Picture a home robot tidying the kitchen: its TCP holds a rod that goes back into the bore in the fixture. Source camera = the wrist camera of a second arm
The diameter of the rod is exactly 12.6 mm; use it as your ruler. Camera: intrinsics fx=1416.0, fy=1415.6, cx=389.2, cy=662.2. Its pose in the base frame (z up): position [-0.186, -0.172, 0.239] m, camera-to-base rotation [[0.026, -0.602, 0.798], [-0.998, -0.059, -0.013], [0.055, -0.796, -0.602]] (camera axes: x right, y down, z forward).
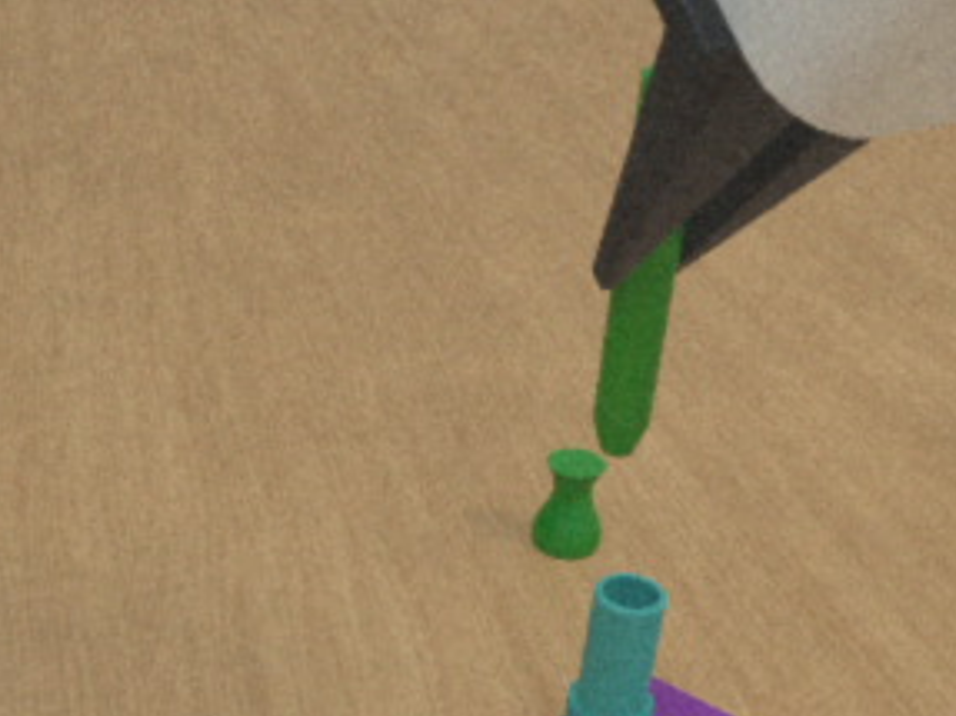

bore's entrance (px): (630, 592)
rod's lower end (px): (616, 448)
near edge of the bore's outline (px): (628, 608)
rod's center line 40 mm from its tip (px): (643, 278)
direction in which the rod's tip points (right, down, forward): [-0.03, 0.76, 0.64]
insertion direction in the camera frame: [-0.05, 0.80, 0.60]
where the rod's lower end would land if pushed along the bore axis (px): (597, 560)
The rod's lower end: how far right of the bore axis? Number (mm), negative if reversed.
-8.8
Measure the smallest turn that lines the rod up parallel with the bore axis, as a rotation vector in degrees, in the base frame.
[1, 3, 0]
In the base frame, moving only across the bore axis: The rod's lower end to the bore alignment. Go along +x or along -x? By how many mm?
-x, 12.6 mm
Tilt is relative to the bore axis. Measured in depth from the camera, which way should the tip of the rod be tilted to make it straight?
Toward the camera
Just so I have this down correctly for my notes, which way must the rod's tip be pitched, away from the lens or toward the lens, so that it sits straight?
Toward
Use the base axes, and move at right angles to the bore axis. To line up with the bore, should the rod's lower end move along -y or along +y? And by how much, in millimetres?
-y, 6.4 mm
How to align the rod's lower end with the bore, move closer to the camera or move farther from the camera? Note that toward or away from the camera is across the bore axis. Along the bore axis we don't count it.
closer
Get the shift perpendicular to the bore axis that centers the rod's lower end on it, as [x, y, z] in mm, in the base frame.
[-12.6, -6.4, 0.0]
